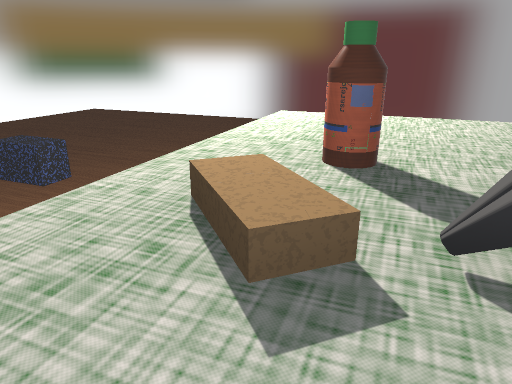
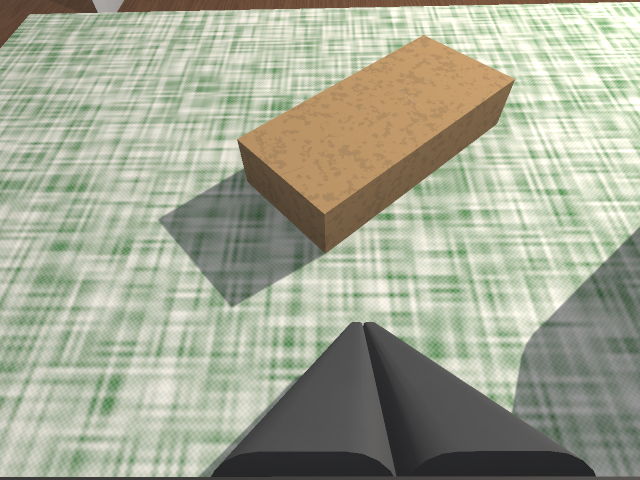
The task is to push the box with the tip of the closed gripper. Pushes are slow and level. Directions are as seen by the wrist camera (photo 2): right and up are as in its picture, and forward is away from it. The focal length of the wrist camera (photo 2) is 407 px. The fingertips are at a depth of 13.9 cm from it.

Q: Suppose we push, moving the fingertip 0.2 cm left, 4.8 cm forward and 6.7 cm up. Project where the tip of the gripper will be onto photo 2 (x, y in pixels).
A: (347, 164)

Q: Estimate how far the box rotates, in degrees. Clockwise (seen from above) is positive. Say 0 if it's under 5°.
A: 22
